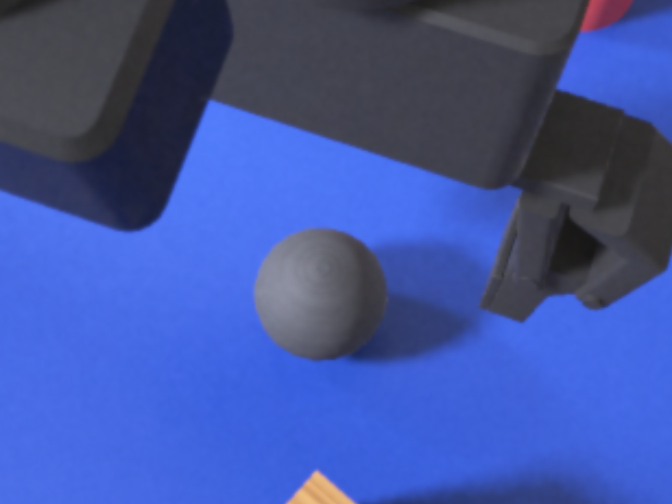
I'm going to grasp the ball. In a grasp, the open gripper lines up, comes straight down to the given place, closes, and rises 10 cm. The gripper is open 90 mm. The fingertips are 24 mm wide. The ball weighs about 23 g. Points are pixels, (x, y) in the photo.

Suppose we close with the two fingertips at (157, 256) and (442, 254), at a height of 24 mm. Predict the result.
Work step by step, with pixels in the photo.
Way in: clear.
The fingers overlap it by 17 mm from their tips.
Width at the pads: 40 mm
Once gripped, the pads press on it about 10° from head-on.
Weight: about 23 g
Center of mass: (320, 294), 10 mm horizontally from the middle of where it's gripped
The pads can hold that.
Answer: It's held firmly, and lifts cleanly.
